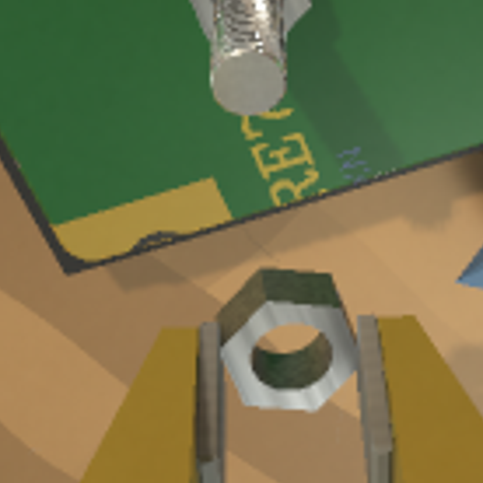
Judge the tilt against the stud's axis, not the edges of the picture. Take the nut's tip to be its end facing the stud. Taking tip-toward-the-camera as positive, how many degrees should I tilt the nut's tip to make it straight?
7 degrees
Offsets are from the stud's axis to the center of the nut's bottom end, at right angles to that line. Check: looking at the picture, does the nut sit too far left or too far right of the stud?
Too far right
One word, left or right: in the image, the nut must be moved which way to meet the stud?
left
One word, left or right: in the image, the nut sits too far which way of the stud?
right
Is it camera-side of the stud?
No.
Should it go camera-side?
Yes.
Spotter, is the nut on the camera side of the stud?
No
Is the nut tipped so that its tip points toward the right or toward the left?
Its tip points toward the left.
